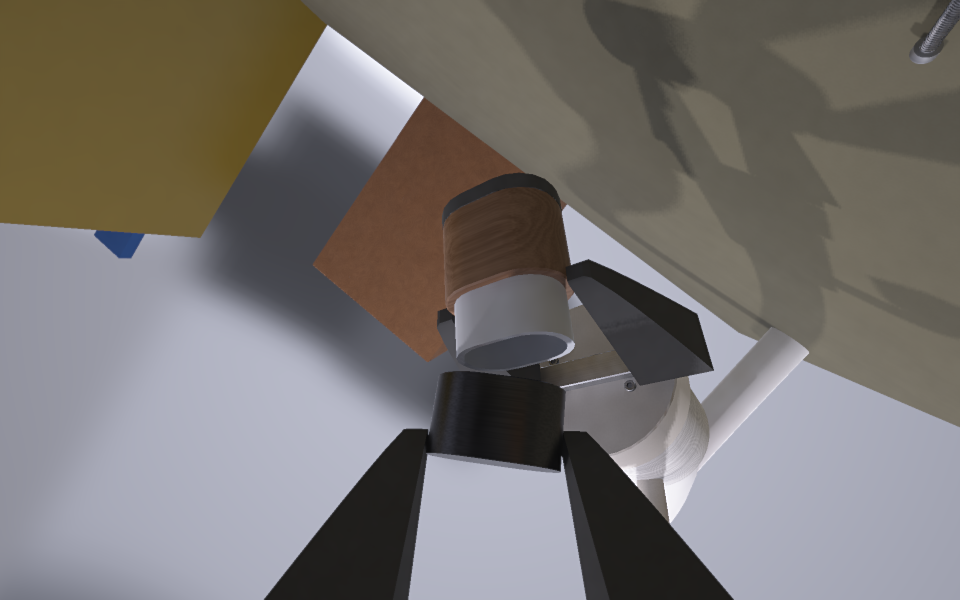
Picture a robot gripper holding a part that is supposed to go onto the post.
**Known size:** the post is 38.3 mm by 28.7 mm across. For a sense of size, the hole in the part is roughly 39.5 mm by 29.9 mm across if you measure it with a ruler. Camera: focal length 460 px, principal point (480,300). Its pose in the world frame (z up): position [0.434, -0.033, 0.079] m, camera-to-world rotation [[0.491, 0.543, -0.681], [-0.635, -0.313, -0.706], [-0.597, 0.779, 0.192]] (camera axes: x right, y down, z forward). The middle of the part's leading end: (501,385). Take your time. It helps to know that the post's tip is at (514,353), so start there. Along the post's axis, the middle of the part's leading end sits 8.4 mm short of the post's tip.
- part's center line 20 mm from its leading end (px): (494,449)
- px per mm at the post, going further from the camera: 1.1
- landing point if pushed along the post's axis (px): (499,361)
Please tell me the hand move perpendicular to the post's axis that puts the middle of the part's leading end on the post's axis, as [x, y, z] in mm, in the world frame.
[4.6, 2.3, -6.7]
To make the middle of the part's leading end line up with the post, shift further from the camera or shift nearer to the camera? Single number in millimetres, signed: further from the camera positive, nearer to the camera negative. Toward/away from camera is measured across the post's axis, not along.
-7
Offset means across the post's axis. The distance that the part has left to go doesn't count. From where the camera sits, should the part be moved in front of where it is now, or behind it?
in front
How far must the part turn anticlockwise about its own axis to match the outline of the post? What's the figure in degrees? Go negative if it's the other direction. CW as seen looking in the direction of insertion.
32.6
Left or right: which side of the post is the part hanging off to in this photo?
left
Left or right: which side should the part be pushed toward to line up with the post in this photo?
right
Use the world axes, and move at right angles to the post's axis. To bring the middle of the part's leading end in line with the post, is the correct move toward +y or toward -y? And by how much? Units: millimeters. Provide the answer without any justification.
+y, 2 mm
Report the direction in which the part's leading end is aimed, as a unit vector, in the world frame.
[-0.69, -0.06, -0.72]
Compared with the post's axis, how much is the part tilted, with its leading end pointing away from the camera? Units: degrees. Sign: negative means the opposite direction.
-3.9
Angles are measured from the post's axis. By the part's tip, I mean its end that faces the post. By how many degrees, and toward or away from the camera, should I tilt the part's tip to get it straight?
3.9 degrees, away from the camera.
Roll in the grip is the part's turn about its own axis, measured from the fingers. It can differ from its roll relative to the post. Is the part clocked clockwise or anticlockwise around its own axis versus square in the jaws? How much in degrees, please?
clockwise, 0.2°
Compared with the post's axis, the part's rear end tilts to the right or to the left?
left
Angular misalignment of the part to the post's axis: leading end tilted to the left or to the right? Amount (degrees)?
right, 11.6°
